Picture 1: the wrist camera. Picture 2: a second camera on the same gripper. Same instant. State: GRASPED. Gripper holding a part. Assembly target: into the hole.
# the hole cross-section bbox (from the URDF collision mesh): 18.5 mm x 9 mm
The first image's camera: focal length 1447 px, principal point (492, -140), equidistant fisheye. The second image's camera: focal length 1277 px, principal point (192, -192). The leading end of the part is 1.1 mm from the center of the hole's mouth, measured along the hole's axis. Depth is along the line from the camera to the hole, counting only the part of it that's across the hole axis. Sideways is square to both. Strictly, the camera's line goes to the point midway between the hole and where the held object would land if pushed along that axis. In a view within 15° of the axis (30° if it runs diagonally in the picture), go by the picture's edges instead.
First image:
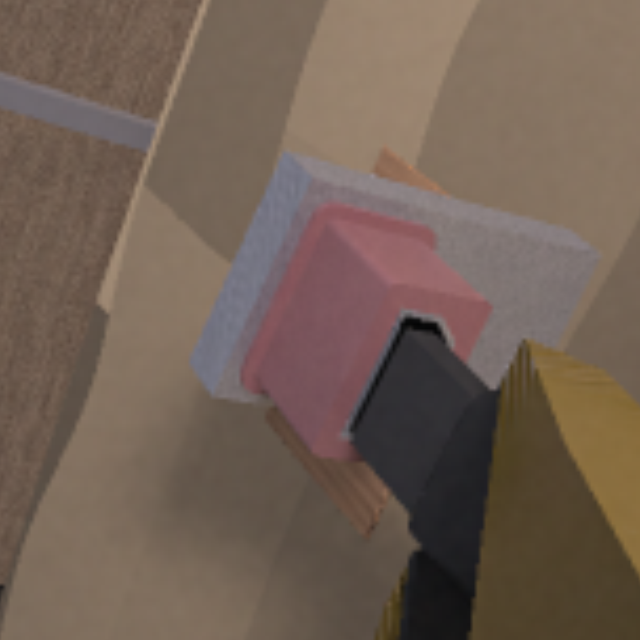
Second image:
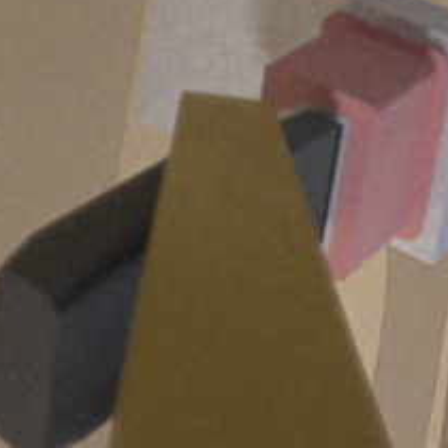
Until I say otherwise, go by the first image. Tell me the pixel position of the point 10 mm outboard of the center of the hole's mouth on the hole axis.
(439, 420)
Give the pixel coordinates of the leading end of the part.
(402, 389)
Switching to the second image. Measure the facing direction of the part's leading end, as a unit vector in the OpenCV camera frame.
[0.59, -0.13, 0.80]
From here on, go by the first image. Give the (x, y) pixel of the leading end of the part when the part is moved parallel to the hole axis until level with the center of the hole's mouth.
(398, 385)
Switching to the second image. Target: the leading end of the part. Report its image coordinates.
(303, 170)
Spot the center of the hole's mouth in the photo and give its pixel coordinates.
(305, 172)
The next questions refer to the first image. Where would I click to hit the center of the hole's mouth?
(402, 379)
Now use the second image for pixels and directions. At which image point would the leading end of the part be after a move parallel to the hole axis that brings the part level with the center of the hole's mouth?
(307, 167)
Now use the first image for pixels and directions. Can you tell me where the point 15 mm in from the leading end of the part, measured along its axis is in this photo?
(459, 452)
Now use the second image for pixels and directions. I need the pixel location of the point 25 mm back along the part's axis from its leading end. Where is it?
(195, 243)
